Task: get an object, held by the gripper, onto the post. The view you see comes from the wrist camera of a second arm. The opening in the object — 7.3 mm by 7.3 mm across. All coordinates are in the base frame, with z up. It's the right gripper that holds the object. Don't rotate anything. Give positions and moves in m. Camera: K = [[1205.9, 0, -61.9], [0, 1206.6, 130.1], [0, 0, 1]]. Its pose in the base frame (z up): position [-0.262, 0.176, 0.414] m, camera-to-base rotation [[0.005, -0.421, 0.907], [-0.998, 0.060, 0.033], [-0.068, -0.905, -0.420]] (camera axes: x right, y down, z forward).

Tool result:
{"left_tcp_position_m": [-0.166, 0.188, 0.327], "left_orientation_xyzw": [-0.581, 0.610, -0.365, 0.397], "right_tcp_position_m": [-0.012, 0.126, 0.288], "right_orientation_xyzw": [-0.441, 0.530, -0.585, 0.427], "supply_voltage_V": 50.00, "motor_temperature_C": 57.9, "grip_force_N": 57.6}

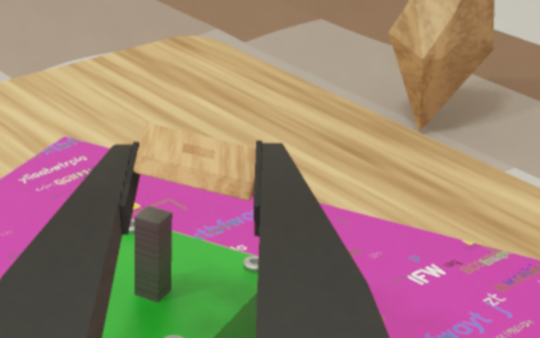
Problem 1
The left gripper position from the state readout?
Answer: [-0.166, 0.188, 0.327]
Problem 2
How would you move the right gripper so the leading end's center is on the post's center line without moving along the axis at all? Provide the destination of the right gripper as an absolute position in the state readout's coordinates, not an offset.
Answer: [0.000, 0.133, 0.288]
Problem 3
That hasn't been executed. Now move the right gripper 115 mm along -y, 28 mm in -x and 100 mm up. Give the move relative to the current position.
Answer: [-0.028, -0.115, 0.100]
